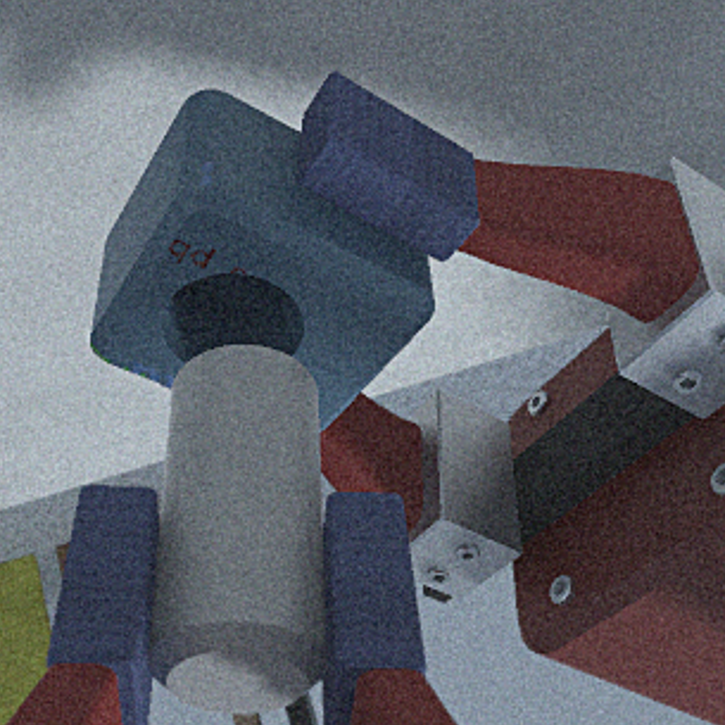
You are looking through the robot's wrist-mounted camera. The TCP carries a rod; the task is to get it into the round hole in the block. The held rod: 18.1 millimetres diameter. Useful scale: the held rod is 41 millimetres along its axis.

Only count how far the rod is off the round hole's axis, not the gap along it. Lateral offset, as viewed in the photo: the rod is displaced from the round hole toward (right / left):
Right
